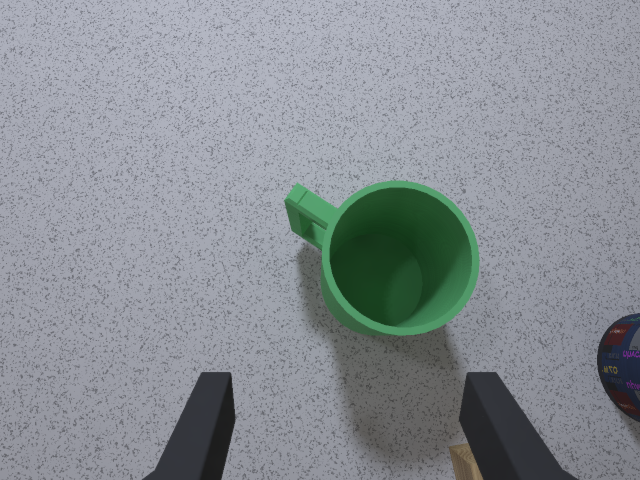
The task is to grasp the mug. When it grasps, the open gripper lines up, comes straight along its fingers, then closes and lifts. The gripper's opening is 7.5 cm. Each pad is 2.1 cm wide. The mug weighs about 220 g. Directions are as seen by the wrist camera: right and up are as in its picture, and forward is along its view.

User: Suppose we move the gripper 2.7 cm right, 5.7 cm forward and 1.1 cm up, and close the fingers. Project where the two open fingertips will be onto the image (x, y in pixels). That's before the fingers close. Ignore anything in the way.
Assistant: [318, 327] and [479, 327]

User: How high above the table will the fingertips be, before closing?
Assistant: 9.3 cm

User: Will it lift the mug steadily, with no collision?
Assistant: No.
